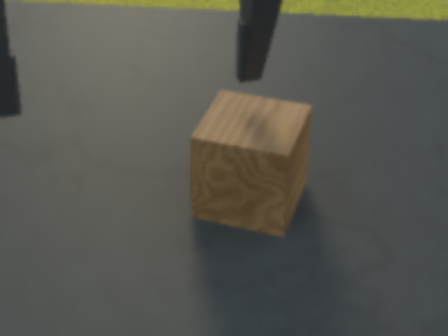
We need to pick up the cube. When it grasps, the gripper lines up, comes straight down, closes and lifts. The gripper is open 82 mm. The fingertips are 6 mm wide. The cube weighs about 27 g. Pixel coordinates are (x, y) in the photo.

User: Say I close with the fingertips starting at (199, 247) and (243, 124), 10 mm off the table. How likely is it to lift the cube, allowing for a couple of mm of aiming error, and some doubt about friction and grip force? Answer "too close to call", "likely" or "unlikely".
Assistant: likely
